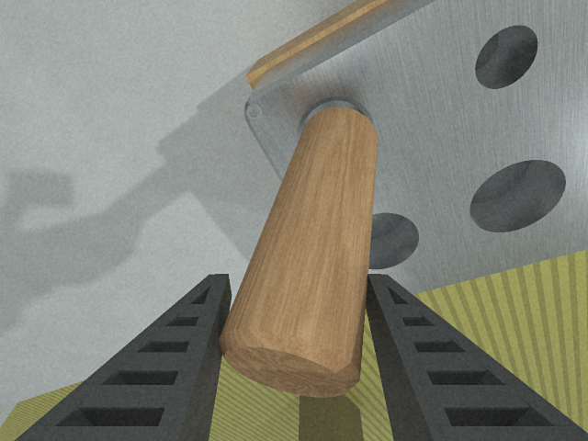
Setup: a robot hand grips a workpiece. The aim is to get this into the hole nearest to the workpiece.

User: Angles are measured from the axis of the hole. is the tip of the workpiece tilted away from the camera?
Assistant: no
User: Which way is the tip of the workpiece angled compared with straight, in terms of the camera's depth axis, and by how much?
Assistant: Toward the camera, 6.3°
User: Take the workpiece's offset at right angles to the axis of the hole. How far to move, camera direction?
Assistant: 4.3 mm away from the camera.
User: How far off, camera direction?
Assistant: 4.3 mm too close to the camera.
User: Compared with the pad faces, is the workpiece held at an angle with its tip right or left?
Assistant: right
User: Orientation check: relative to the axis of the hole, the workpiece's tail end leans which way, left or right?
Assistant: left
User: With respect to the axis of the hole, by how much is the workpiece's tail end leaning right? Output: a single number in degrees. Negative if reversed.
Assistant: -13.0
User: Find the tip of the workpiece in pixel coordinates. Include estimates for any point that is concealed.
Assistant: (339, 141)
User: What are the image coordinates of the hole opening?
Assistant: (334, 137)
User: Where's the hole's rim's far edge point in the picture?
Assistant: (341, 167)
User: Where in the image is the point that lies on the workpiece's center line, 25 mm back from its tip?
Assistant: (328, 186)
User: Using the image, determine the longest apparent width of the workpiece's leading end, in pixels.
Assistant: 64
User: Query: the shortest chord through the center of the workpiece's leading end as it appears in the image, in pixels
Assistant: 57
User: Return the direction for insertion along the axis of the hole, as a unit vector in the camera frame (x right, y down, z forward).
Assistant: [0.05, -0.62, 0.79]
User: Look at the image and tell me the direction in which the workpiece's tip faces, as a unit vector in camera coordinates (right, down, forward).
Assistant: [0.23, -0.72, 0.65]
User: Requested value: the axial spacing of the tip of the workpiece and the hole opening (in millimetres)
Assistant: 15.3
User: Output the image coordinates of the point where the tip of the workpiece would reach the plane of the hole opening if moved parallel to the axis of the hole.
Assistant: (335, 126)
